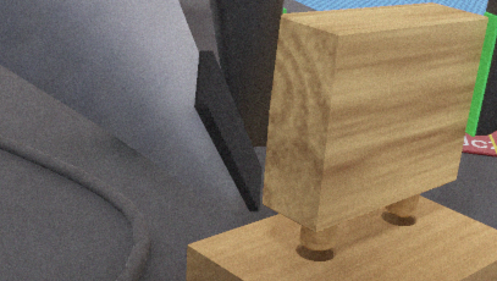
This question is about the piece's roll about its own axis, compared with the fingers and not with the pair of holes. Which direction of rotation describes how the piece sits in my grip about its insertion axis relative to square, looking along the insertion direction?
Counterclockwise
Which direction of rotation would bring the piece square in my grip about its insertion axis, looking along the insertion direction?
Clockwise
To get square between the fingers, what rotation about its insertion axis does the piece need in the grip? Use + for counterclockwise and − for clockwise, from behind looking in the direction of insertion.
-22°
